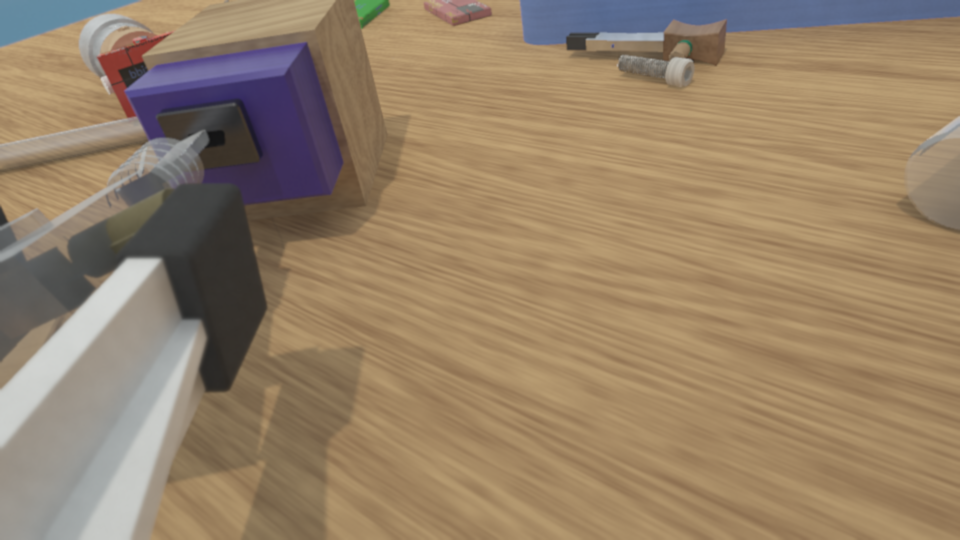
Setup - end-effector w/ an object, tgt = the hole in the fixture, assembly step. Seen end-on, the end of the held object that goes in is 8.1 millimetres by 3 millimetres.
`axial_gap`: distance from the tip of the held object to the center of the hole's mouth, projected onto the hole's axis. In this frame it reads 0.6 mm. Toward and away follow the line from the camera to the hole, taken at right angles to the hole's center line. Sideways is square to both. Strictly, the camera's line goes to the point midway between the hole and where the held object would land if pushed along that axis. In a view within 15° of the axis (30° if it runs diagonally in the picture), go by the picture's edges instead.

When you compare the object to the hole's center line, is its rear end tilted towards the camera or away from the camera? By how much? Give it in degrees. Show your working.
Tip at [195, 141]
50 mm back along its center line: [97, 245]
If it were straight, that would be at [89, 266]
The difference has a component of 21.7 px towards the camera
At about 4.18 px/mm, that's 21.7 / 4.18 = 5.2 mm
Its rear end leans asin(5.2 / 50) = 6° that way, so its tip points away from the camera
So: towards, 6 degrees

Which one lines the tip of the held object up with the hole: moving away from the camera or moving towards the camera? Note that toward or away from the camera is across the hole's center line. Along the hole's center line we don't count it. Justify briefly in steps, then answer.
Tip at [195, 141], hole at [208, 139]
Gap along the axis ≈ 0.6 mm
Pushed straight in, it lands at [195, 140]
Its miss has a component of 8.1 px away from the camera
Scale that way ≈ 3.49 px/mm
Offset = 8.1 / 3.49 = 2.3 mm
So: towards

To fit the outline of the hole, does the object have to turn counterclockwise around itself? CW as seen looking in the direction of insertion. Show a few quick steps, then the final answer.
Across its tip, its midline runs from [191, 136] to [199, 146]
Matched to the hole, that would run from [192, 135] to [197, 147]
So it's rolled about 17° counterclockwise
So: no

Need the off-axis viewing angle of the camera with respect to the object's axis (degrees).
29 degrees

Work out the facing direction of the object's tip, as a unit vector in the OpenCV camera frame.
[-0.04, -0.53, 0.85]

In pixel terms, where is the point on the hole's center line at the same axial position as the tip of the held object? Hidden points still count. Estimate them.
[207, 140]
